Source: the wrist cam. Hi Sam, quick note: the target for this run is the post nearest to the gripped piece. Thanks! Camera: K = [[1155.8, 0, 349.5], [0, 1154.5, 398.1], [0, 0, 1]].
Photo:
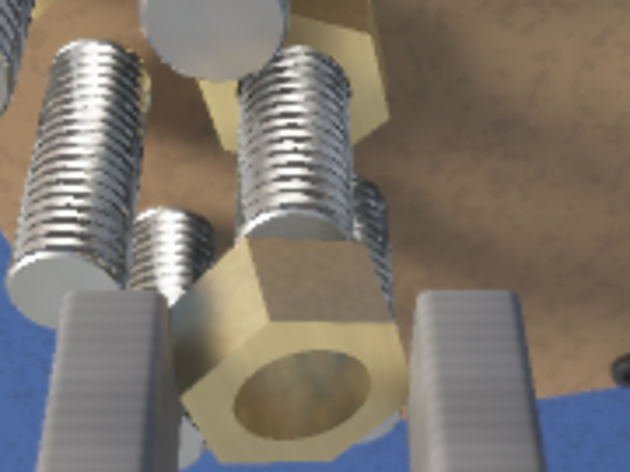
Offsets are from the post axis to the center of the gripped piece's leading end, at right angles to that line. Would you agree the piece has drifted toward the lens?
No

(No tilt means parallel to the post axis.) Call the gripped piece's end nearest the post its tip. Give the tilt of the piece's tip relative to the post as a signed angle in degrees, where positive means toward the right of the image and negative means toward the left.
-12°

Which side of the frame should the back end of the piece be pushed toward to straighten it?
Left

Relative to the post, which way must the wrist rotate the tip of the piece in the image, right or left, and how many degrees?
Right, 12 degrees

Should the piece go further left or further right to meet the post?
right
